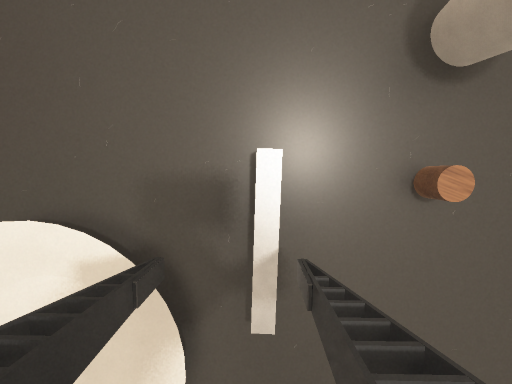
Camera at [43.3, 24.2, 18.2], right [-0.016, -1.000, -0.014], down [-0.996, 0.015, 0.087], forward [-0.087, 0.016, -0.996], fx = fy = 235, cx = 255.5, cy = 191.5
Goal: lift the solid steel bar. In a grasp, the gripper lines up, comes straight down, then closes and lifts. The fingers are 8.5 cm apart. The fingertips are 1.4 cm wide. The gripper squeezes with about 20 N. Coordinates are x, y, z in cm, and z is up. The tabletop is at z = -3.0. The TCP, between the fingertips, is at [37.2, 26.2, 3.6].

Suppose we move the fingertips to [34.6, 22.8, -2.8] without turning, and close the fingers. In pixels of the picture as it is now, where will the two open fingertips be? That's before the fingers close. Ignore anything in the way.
[230, 266] and [323, 267]

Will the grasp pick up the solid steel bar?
Yes.

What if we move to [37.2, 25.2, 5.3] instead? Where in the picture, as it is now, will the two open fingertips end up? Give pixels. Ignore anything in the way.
[168, 280] and [318, 282]

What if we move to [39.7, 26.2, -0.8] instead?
[184, 216] and [288, 217]
